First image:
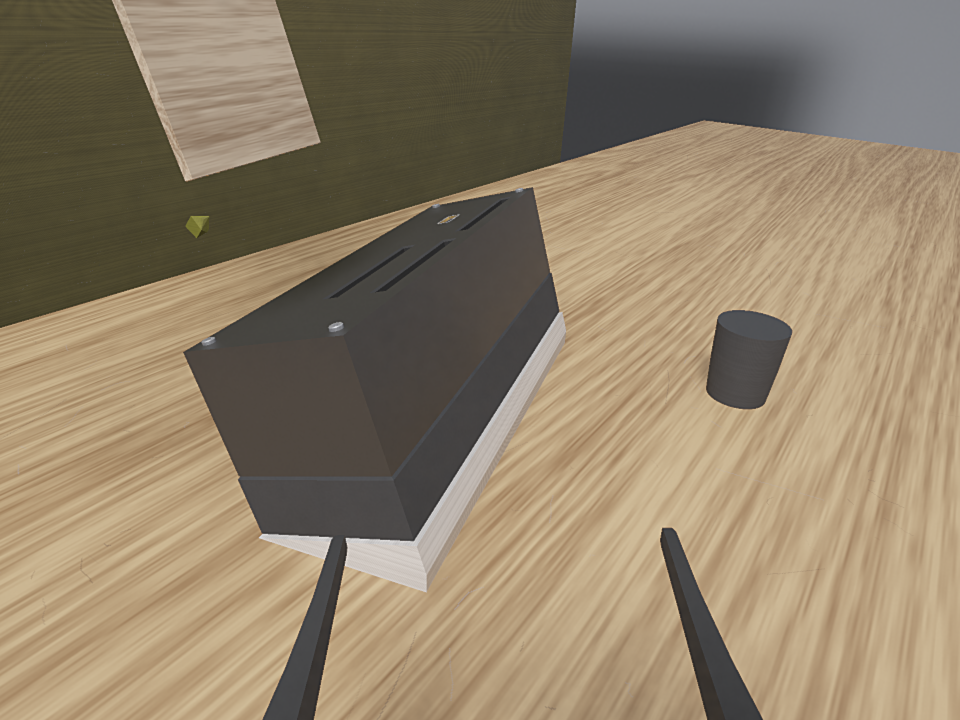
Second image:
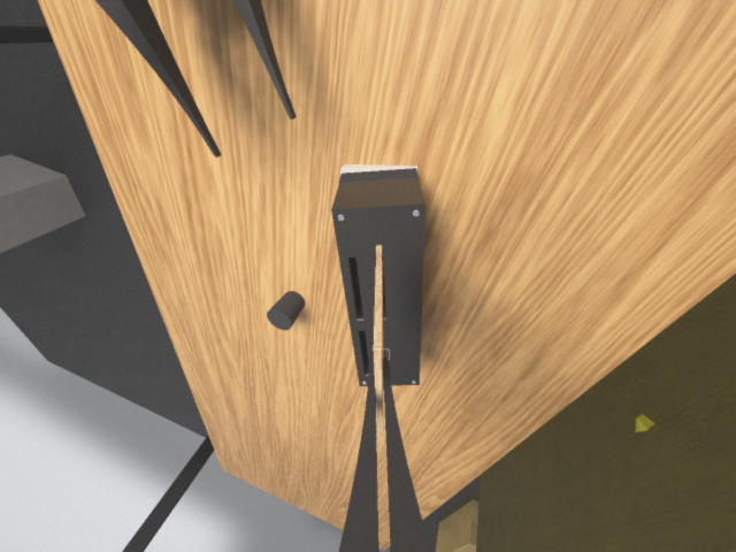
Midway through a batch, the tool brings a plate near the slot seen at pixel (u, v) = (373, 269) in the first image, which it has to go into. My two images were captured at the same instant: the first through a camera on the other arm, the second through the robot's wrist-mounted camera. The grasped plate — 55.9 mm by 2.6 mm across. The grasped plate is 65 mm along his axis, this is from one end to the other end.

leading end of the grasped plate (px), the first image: (261, 160)
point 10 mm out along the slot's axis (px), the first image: (365, 242)
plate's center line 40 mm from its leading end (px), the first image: (206, 6)
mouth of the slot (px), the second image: (381, 290)
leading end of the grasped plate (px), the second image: (380, 289)
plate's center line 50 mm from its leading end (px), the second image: (379, 366)
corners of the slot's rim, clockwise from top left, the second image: (375, 256), (382, 256), (386, 318), (380, 318)
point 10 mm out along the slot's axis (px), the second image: (381, 299)
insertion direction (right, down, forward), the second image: [0.03, -0.59, 0.80]
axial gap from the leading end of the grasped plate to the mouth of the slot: 45.4 mm
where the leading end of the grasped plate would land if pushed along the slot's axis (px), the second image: (380, 246)
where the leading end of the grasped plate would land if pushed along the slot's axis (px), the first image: (313, 307)
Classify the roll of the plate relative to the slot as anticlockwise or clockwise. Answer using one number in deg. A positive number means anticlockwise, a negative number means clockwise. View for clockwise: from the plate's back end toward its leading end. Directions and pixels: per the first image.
-2
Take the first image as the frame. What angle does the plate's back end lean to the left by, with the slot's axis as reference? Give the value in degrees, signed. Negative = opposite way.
0
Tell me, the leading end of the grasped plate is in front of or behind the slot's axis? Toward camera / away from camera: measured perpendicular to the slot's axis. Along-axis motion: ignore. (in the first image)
in front
